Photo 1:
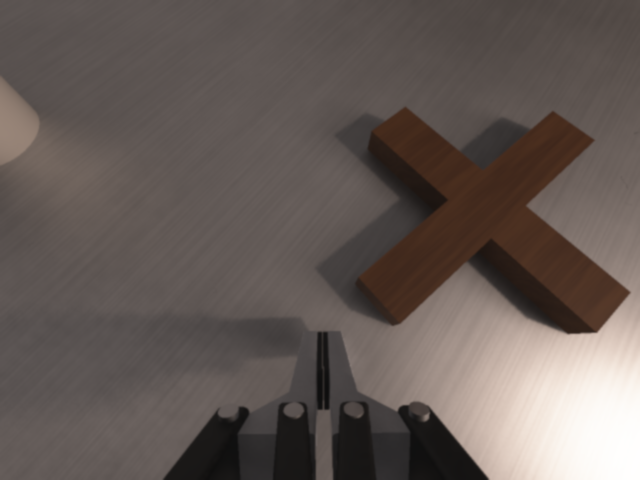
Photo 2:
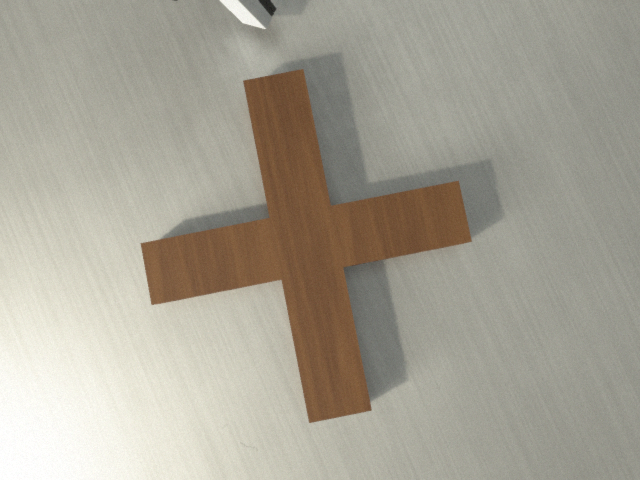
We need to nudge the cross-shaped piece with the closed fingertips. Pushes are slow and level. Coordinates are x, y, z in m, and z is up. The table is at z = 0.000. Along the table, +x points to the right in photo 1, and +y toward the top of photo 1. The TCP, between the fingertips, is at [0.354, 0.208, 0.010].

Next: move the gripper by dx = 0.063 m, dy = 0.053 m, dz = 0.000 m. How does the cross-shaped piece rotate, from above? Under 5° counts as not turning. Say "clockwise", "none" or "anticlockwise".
none
